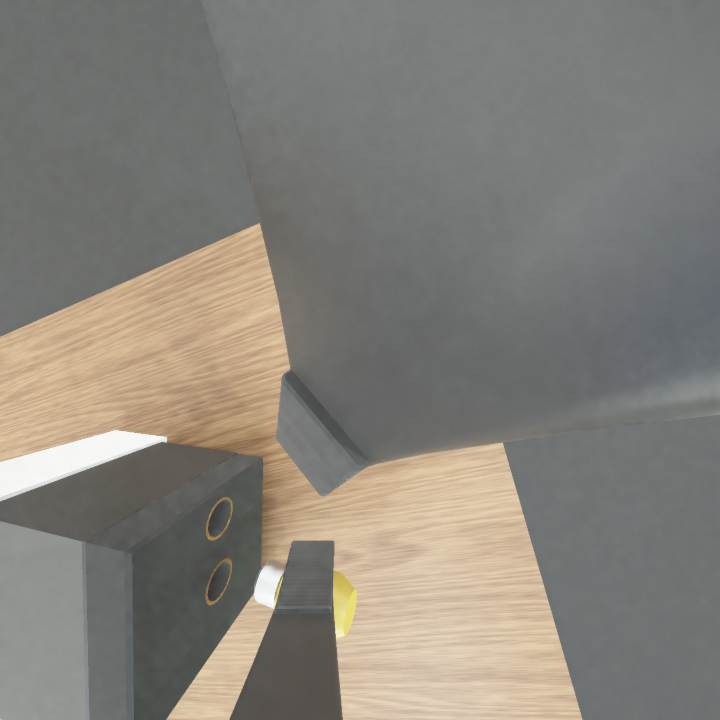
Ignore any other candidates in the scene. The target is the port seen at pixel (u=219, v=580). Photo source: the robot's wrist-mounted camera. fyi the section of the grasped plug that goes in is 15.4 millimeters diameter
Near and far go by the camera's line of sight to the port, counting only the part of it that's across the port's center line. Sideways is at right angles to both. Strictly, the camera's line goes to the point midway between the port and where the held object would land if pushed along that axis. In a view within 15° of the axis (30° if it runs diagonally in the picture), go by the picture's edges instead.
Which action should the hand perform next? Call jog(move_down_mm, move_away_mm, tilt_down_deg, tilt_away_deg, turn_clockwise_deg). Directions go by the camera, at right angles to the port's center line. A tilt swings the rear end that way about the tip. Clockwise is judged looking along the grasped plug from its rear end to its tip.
jog(4.4, 14.0, -5, 5, 0)
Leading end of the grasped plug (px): x=262, y=578
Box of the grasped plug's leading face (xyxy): [253, 563, 269, 593]
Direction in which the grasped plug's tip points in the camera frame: [-0.94, -0.06, 0.33]
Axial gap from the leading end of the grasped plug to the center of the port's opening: 0.027 m
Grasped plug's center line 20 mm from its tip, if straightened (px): x=304, y=588
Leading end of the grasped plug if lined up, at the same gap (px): x=269, y=593
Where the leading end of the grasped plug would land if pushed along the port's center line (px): x=209, y=565
